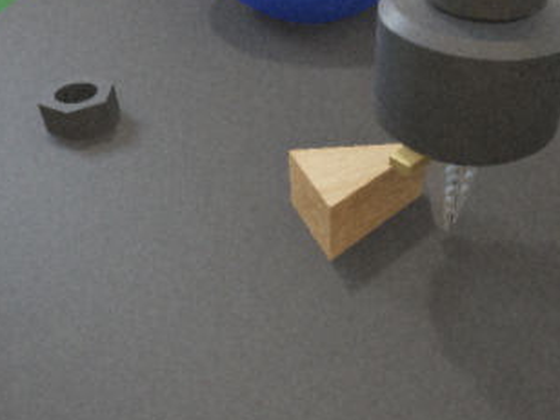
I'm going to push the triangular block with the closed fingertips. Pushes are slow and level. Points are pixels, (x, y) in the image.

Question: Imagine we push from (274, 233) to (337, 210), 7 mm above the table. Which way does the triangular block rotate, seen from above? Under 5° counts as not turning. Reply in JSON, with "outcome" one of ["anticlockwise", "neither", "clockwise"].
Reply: {"outcome": "neither"}
